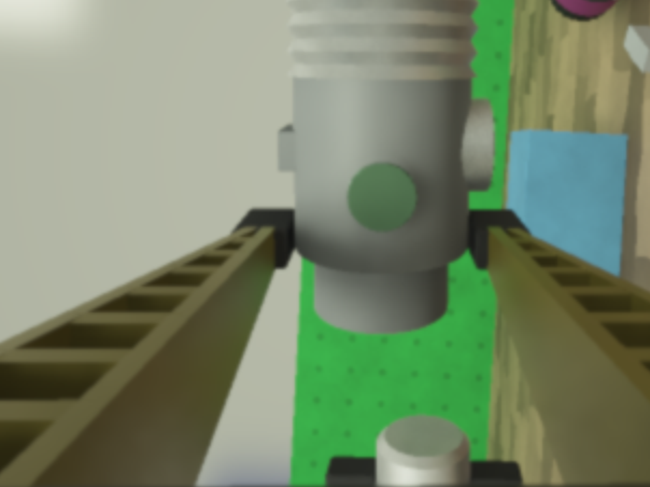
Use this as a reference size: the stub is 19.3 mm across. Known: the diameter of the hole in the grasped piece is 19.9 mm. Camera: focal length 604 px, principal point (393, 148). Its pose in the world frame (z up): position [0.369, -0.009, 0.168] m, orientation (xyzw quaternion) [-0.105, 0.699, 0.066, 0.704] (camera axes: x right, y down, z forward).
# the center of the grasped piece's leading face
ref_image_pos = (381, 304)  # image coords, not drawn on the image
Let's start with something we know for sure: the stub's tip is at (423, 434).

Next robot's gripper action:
Swing the grasped piece's back end 5 deg to the far side, pivoting on its leading end. Shift the grasped piece 8.5 mm right and 3.1 mm to the near side. Then guide it straight on.
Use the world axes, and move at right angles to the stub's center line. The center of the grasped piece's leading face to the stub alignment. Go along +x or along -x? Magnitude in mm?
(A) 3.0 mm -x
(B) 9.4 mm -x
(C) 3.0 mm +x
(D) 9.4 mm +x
A
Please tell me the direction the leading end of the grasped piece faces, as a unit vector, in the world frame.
[-0.09, 1.00, -0.05]
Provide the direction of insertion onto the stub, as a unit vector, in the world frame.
[-0.18, 0.98, -0.06]
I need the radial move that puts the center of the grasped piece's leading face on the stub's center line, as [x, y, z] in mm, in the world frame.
[-3.0, -1.1, -8.4]
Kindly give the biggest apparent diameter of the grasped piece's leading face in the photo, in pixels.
134 px
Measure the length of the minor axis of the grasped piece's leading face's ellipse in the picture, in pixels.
55 px
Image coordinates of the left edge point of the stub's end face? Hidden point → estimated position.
(384, 434)
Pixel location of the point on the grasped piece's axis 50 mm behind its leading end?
(382, 62)
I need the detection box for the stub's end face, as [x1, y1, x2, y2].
[384, 415, 462, 457]
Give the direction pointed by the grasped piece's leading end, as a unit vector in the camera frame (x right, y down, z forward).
[-0.01, 0.99, 0.15]
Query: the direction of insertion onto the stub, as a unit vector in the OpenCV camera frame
[0.01, 1.00, 0.06]
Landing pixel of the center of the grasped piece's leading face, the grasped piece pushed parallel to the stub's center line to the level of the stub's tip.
(382, 427)
